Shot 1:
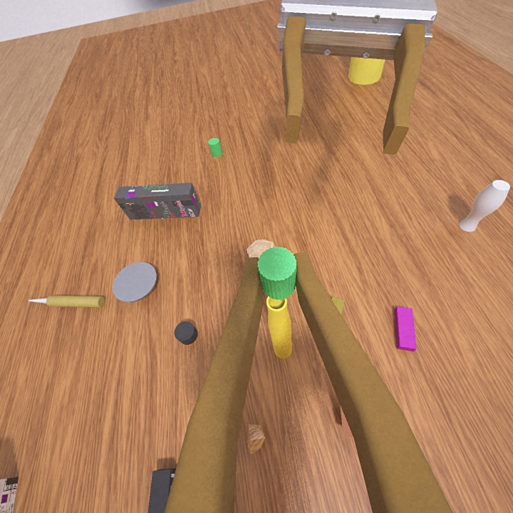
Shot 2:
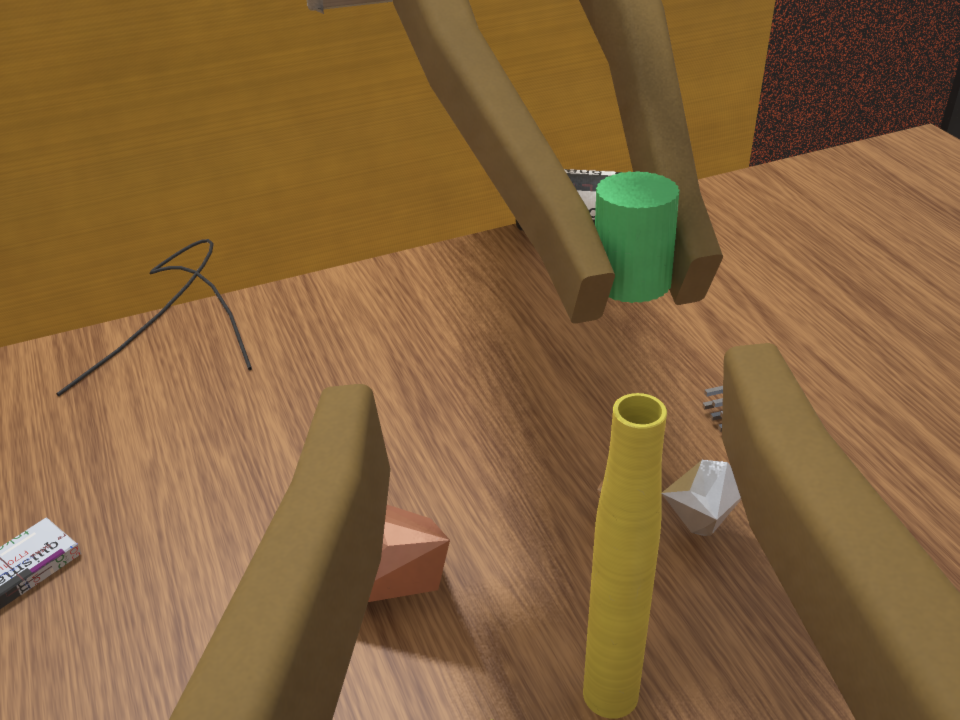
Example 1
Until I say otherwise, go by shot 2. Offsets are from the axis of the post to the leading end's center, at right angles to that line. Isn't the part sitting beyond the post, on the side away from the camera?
Yes
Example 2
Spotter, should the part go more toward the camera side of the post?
Yes
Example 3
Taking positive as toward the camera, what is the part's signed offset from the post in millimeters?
-4.3 mm
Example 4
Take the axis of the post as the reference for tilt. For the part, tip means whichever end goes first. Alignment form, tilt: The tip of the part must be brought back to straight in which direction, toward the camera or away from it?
The tip must be brought back 3° away from the camera.
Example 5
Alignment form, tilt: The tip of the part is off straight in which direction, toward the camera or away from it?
The tip is off straight by 3° toward the camera.
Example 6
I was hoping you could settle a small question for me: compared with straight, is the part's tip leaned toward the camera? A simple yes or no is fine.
Yes
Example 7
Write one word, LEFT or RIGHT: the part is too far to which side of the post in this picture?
LEFT
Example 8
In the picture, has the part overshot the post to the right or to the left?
It has overshot to the left.
